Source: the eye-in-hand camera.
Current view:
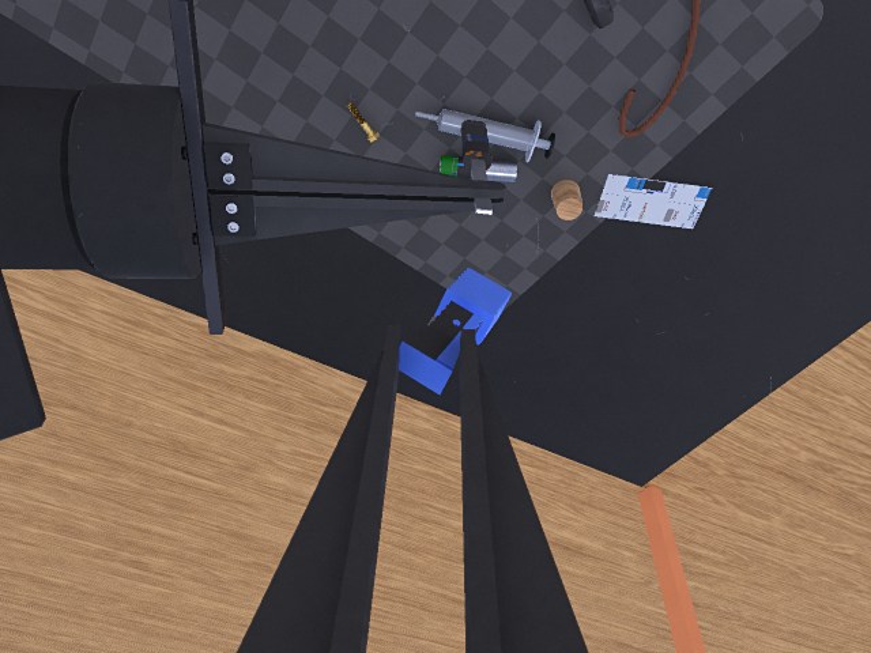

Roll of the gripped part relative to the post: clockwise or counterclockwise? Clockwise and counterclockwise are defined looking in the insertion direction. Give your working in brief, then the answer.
Across its leading end, its midline runs from (461, 281) to (504, 306)
Matched to the post, that would run from (459, 286) to (507, 300)
So it's rolled about 16° clockwise
Final answer: clockwise

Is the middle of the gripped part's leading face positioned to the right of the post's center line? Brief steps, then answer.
Leading end at (482, 293), post at (484, 212)
Gap along the axis ≈ 50.2 mm
Pushed straight on, it lands at (477, 234)
Its miss has a component of 9.0 px left
Scale that way ≈ 2.48 px/mm
Offset = 9.0 / 2.48 = 3.6 mm
Final answer: no

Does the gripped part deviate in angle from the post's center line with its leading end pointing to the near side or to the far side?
far side

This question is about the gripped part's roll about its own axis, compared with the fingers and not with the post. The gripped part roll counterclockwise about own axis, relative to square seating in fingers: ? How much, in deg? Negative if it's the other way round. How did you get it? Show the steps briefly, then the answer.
Across its leading end, its midline runs from (461, 281) to (504, 306)
Square in the fingers, that would run from (459, 288) to (507, 298)
So it's rolled about 20° clockwise
Final answer: -20

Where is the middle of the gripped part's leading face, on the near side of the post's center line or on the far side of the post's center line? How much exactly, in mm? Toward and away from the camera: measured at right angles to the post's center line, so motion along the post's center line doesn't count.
far side, 9.4 mm

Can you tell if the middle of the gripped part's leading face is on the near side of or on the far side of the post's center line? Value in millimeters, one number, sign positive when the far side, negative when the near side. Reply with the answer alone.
9.4

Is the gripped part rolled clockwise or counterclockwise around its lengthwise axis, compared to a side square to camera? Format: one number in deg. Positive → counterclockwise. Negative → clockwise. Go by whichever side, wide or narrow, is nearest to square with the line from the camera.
11

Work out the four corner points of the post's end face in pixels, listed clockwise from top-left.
(476, 209), (492, 211), (491, 214), (475, 212)

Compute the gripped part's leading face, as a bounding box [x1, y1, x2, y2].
[454, 266, 512, 320]

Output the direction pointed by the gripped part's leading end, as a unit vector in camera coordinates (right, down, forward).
[0.38, -0.43, 0.82]

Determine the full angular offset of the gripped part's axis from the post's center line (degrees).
22°
